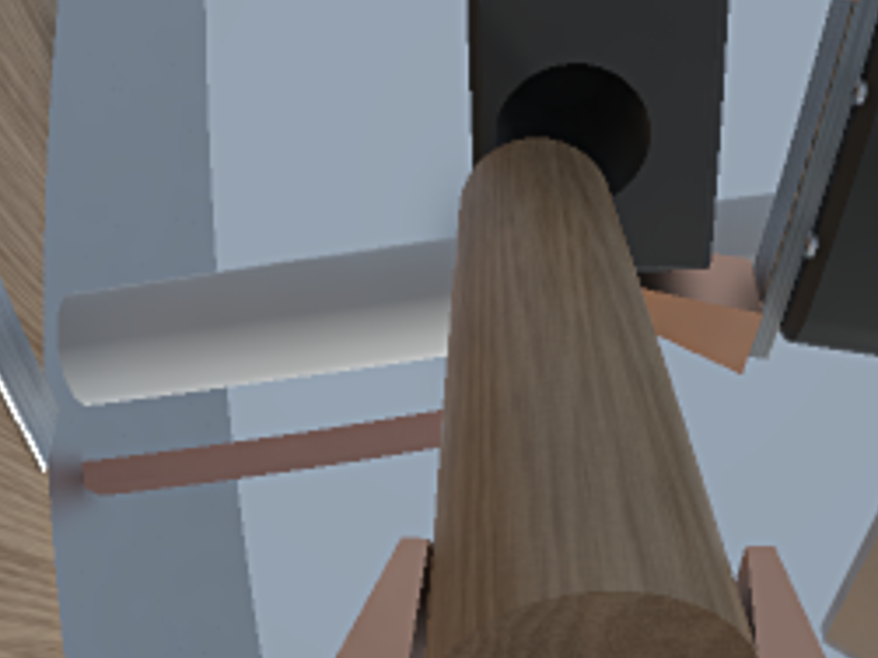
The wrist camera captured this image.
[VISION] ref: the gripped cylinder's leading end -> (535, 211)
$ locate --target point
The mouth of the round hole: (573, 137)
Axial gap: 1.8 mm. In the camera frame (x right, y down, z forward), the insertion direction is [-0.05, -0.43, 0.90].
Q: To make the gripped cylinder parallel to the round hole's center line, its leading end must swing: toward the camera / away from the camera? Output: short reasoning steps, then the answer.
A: If it were straight, the gripped cylinder would be seen about 28° from end-on
It's seen about 21° from end-on
Its back end leans 28 - 21 = 7° toward the camera, so its leading end points away from the camera
Final answer: toward
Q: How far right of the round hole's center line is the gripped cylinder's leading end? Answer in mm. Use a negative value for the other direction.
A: -9.3
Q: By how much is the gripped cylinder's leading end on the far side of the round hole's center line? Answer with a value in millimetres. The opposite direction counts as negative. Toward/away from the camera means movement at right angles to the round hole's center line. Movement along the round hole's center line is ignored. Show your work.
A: Leading end at (535, 211), round hole at (573, 137)
Gap along the axis ≈ 1.8 mm
Pushed straight in, it lands at (535, 207)
Its miss has a component of 62.2 px away from the camera
Scale that way ≈ 4.72 px/mm
Offset = 62.2 / 4.72 = 13.2 mm
Final answer: 13.2
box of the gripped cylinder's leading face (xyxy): [459, 138, 610, 280]
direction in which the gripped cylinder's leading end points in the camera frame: [-0.04, -0.33, 0.94]
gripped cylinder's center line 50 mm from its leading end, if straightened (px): (553, 365)
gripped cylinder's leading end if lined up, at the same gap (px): (573, 141)
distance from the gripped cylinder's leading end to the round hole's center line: 16.1 mm
